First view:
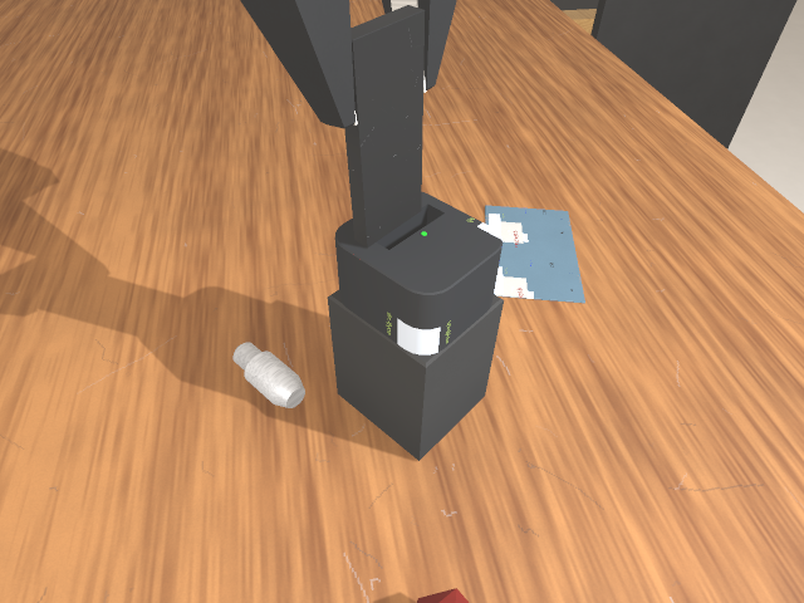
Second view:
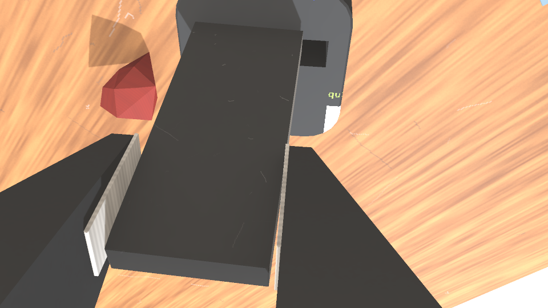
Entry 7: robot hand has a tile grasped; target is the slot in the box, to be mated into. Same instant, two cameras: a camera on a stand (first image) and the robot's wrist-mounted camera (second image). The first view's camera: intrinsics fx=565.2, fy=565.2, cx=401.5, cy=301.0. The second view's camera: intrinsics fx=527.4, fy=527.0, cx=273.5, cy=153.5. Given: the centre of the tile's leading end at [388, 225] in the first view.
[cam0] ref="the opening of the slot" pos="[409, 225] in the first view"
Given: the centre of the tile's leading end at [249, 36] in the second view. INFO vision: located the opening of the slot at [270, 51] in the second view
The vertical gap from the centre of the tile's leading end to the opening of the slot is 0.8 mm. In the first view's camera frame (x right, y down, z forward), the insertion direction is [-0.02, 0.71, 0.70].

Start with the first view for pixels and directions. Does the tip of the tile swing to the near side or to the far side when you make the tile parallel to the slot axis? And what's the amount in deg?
2 degrees to the near side
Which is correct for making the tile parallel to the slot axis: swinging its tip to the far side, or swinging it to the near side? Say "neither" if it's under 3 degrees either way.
neither
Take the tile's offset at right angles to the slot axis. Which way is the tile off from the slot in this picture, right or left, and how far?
Left, 7 mm
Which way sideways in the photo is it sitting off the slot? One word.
left
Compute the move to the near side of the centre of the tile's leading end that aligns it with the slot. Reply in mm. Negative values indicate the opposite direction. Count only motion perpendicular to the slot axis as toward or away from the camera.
-1
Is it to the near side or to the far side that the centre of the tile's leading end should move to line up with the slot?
far side
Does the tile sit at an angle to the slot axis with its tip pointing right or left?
right
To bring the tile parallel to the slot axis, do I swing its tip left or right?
left
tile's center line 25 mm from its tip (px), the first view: [386, 164]
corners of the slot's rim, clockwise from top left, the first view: [371, 239], [427, 203], [445, 213], [389, 250]
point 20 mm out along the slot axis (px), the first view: [411, 177]
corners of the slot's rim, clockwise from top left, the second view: [214, 33], [328, 41], [325, 67], [216, 60]
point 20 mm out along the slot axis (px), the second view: [264, 99]
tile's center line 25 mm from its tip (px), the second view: [232, 98]
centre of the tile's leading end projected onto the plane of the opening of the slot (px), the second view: [249, 34]
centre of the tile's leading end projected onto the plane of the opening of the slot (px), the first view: [388, 227]
